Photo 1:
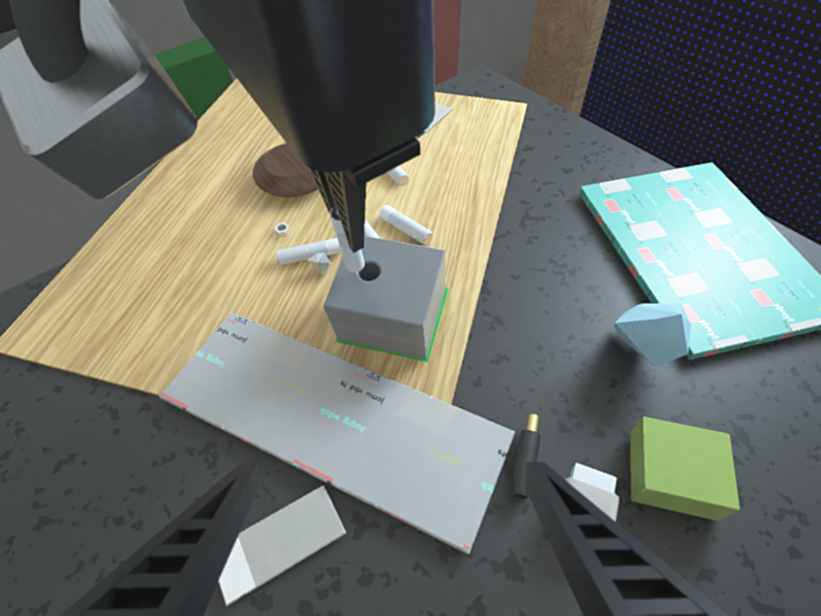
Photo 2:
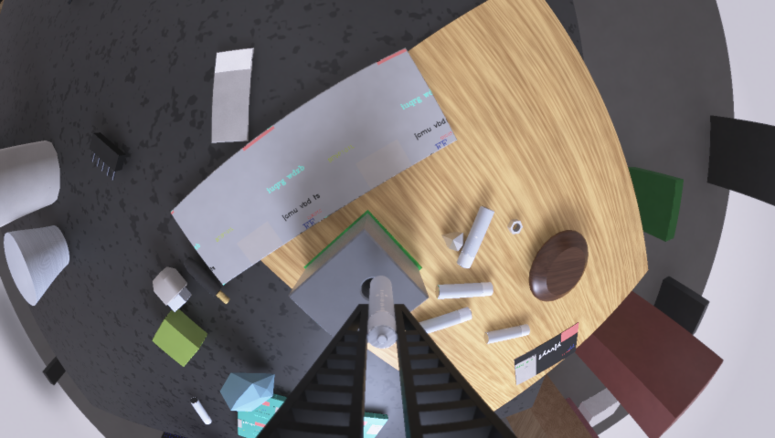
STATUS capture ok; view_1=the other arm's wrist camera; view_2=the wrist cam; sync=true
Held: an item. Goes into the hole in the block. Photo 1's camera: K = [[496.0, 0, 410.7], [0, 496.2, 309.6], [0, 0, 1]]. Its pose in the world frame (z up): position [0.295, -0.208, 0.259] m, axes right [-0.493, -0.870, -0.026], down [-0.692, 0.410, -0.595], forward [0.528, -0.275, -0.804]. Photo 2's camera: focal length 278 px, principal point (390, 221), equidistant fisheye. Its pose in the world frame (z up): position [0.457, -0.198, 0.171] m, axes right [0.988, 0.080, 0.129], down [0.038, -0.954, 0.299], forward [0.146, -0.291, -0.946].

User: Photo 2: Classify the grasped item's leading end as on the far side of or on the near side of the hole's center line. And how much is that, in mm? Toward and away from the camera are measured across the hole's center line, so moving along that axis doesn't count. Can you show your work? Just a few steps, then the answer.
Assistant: Photo 2: leading end at (380, 285), hole at (373, 289)
Photo 1: leading end at (355, 264), hole at (369, 271)
Let g be the gap along the axis, d the offset away from photo 2's camera, and s the offset to the right in photo 2
s ≈ 3.7 mm
In photo 2 it looks -2.4 mm out along the axis: 0.44 g + 0.9 d - 0.03 s = -2.4
In photo 1 it looks -6.7 mm across the axis (right is positive): 0.95 d - 0.32 s = -6.7
Solving: g = 6.7 mm, d = -5.8 mm
Final answer: 5.8 mm to the near side

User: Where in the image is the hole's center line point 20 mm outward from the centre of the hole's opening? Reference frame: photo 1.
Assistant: (363, 250)

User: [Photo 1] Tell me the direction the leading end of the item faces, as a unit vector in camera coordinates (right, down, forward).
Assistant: [0.06, 0.49, 0.87]

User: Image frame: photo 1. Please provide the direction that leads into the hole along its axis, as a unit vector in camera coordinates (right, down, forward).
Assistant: [0.06, 0.49, 0.87]

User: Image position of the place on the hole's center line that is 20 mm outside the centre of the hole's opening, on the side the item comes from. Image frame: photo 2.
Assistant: (372, 308)

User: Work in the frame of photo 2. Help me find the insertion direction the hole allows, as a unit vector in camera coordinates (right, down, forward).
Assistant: [-0.04, -0.20, 0.98]

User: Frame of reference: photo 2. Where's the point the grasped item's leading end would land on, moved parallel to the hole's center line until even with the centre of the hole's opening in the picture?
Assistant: (380, 279)

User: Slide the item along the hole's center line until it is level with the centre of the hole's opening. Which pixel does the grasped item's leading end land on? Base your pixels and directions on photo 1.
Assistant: (357, 271)
